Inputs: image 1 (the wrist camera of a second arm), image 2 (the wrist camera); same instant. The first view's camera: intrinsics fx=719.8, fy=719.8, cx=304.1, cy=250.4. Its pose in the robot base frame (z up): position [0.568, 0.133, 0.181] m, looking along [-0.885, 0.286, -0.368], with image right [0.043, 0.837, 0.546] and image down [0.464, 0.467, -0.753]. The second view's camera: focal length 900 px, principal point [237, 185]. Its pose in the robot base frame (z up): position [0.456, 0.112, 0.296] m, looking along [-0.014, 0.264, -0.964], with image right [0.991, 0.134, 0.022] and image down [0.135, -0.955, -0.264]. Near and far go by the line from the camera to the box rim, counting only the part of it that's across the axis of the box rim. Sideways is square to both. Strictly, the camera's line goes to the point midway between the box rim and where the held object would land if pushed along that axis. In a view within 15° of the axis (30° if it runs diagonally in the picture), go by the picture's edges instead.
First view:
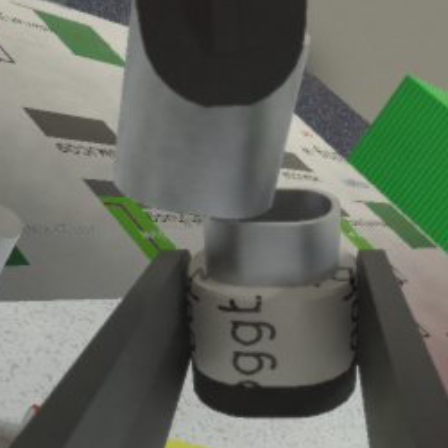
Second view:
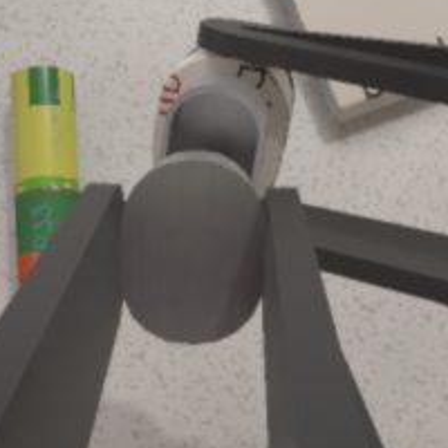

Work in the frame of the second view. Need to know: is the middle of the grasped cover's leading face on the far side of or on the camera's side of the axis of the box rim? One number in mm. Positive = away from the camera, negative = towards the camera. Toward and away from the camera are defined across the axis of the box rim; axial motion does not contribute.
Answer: 13
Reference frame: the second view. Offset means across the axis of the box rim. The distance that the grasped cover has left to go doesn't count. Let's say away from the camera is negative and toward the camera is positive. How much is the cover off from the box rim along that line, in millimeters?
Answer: -13 mm
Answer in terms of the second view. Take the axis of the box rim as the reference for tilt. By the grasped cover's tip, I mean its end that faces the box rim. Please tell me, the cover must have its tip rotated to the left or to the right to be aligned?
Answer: To the right.
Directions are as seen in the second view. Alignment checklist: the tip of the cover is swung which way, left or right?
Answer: left
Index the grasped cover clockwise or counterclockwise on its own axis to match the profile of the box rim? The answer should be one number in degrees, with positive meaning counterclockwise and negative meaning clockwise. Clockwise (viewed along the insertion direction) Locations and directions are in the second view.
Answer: -8.9
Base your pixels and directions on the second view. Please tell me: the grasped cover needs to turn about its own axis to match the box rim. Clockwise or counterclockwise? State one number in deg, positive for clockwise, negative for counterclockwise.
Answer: 8.9
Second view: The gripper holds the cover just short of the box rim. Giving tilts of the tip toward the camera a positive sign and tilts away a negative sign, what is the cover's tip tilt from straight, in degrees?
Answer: -14.1°
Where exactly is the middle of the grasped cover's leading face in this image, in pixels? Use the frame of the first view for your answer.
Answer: [194, 186]
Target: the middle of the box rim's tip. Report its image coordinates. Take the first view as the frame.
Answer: [271, 204]
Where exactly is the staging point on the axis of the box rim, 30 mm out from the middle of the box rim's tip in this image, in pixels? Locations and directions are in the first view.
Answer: [268, 34]
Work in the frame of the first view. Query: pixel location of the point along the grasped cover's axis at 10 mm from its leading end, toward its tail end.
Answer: [203, 135]
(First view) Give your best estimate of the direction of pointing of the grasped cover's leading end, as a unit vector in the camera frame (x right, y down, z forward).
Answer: [-0.23, 0.84, 0.49]
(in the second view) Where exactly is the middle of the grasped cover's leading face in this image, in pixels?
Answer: [196, 227]
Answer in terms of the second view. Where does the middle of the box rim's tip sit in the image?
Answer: [211, 152]
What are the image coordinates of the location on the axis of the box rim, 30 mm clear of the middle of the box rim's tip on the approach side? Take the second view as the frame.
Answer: [186, 202]
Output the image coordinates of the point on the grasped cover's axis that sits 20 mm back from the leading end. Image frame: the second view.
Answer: [194, 243]
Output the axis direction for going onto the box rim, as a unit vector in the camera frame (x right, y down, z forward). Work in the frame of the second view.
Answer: [0.10, -0.29, 0.95]
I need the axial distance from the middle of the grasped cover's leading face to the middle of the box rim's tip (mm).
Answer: 4
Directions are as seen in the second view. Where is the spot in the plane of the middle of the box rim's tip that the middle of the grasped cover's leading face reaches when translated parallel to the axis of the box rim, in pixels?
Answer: [198, 220]
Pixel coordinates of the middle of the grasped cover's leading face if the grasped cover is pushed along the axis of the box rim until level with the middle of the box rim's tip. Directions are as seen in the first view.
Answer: [195, 204]
